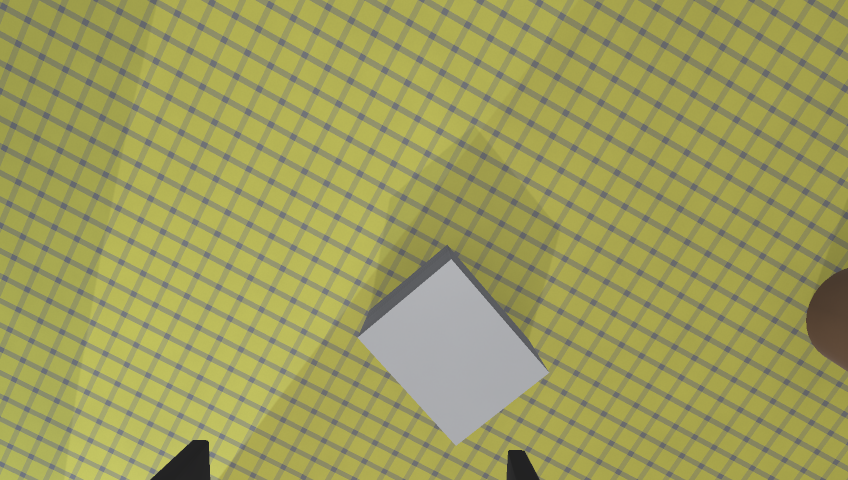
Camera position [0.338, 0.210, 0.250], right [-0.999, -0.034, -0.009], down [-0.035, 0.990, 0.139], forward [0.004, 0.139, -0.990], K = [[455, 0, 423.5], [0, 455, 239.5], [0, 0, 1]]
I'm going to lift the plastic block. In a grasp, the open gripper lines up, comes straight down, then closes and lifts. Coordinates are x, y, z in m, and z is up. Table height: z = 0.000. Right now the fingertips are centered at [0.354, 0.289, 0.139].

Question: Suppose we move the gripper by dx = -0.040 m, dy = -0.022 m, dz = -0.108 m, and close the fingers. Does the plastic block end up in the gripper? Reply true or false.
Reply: false

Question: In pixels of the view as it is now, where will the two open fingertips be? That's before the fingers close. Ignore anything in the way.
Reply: [392, 291] and [552, 296]

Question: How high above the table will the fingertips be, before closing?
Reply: 0.030 m
